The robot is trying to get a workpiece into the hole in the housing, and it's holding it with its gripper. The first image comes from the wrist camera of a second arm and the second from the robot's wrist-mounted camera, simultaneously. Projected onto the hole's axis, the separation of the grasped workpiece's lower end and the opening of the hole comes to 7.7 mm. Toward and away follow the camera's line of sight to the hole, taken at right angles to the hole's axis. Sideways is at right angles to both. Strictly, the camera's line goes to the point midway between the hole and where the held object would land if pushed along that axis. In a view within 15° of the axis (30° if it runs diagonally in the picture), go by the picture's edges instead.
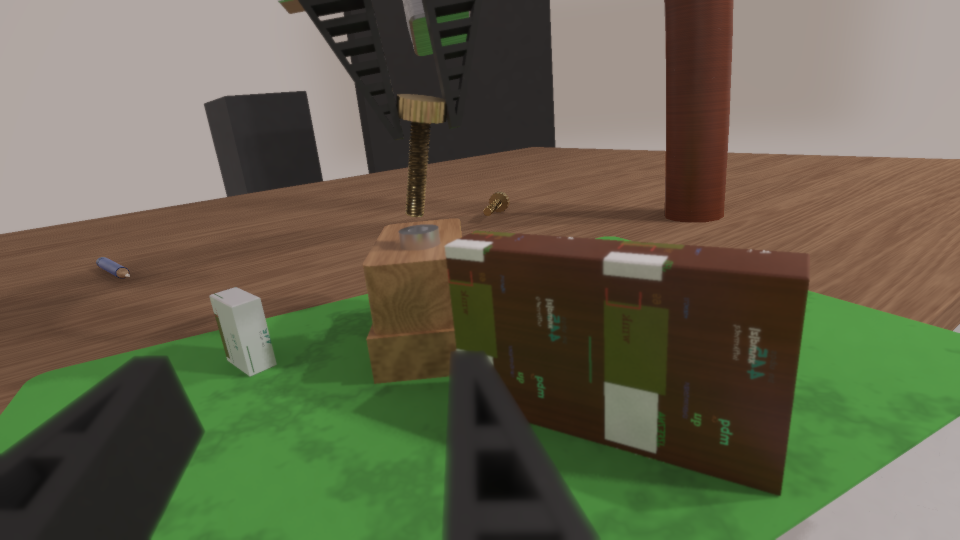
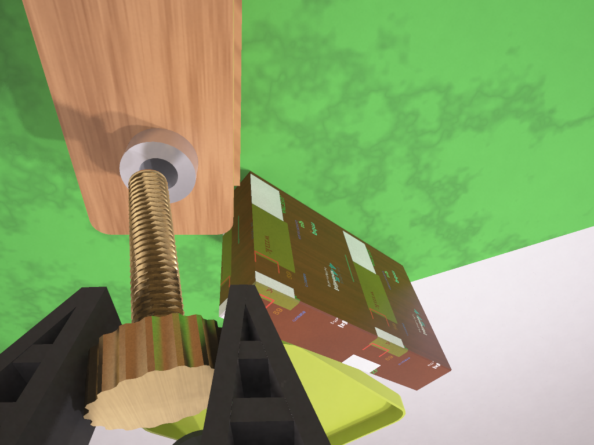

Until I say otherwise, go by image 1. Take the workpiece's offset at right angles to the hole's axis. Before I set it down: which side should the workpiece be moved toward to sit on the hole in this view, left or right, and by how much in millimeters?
Right, 1.0 millimeters
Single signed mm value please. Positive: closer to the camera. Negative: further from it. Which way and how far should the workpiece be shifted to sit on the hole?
2.2
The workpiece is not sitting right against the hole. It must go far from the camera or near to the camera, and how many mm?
Near to the camera, by 2.2 mm.
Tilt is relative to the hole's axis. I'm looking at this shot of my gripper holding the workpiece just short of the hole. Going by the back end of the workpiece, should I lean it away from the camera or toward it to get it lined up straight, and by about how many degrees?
Away from the camera, 8°
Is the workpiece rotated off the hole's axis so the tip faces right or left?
left
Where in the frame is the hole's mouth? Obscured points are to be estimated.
[418, 229]
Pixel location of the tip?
[414, 214]
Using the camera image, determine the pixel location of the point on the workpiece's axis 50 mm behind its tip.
[421, 114]
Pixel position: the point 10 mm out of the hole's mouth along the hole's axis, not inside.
[416, 210]
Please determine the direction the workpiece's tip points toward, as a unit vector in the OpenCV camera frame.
[-0.12, 0.90, 0.42]
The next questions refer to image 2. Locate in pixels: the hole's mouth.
[158, 174]
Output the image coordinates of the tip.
[148, 183]
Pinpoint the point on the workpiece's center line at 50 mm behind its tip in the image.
[161, 358]
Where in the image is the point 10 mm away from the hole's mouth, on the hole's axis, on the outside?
[152, 194]
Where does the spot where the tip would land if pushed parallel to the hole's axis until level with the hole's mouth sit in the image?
[153, 168]
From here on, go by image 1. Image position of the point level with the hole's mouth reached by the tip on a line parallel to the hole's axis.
[416, 228]
